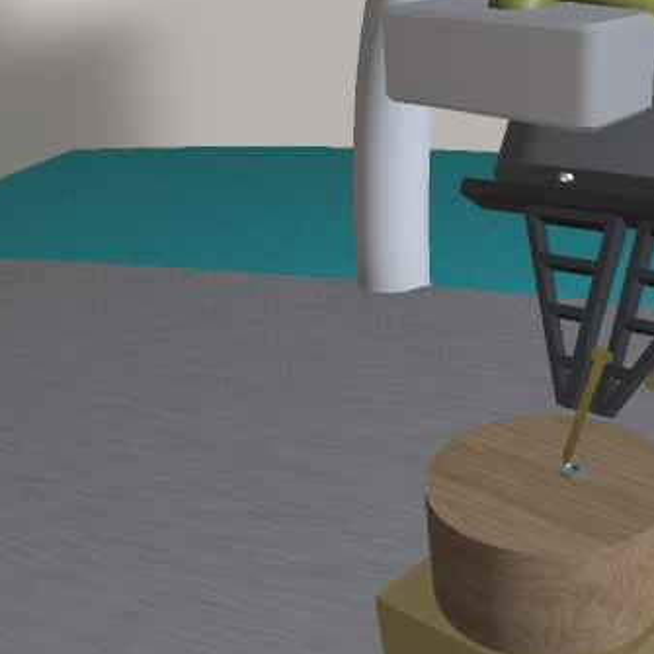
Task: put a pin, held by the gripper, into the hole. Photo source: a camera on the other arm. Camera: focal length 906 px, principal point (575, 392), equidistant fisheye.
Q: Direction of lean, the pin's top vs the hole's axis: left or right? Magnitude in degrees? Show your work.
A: Bottom at (564, 465)
30 mm back along its center line: (589, 391)
If it were straight, that would be at (565, 382)
The difference has a component of 24.3 px right
At about 3.28 px/mm, that's 24.3 / 3.28 = 7.4 mm
Its top leans asin(7.4 / 30) = 14° that way, so its bottom points left
Answer: right, 14°
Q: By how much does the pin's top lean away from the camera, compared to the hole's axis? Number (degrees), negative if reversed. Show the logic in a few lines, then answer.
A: If it were straight, the pin would be seen about 58° from end-on
It's seen about 51° from end-on
Its top leans 58 - 51 = 7° closer to the camera, so its bottom points farther from the camera
Answer: -7
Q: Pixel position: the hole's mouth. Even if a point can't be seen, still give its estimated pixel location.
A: (571, 467)
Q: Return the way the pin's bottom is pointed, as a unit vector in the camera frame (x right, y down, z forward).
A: [-0.26, 0.79, 0.56]
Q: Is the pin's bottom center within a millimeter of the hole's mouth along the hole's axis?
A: yes
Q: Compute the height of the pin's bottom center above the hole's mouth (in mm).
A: 0.2 mm
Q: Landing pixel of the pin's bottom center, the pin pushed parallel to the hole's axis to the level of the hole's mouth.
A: (564, 465)
